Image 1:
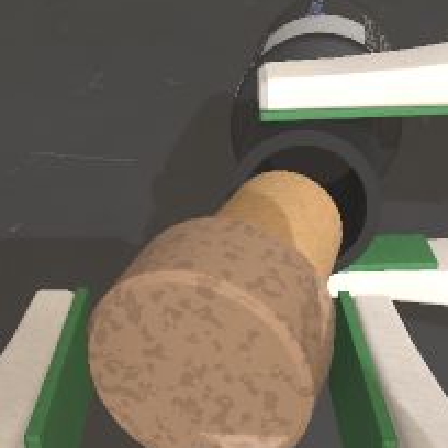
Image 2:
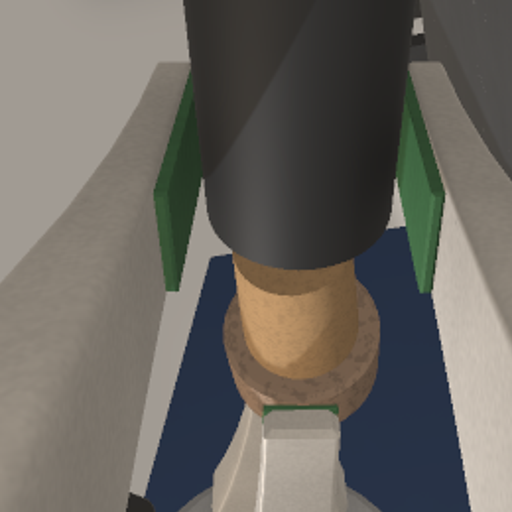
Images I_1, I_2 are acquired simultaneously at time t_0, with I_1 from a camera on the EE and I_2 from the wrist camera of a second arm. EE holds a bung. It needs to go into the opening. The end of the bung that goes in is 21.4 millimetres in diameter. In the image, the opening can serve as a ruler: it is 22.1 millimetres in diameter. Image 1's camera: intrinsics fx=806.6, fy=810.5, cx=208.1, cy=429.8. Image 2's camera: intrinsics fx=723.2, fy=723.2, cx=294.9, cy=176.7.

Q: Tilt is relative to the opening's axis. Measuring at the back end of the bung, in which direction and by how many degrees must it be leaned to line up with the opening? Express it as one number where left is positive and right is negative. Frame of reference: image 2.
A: +3°

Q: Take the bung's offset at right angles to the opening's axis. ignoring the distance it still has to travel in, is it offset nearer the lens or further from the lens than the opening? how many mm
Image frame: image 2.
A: further from the lens, 2 mm

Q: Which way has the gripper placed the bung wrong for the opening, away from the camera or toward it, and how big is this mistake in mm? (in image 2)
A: Away from the camera, 2 mm.

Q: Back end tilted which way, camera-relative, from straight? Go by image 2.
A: Away from the camera.

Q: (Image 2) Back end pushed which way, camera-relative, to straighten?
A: Toward the camera.

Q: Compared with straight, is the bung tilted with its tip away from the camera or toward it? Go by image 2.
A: It's tilted with its tip toward the camera.

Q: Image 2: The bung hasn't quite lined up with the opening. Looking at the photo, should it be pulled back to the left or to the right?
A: It should be pulled back to the right.

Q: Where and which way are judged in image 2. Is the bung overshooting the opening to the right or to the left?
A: left
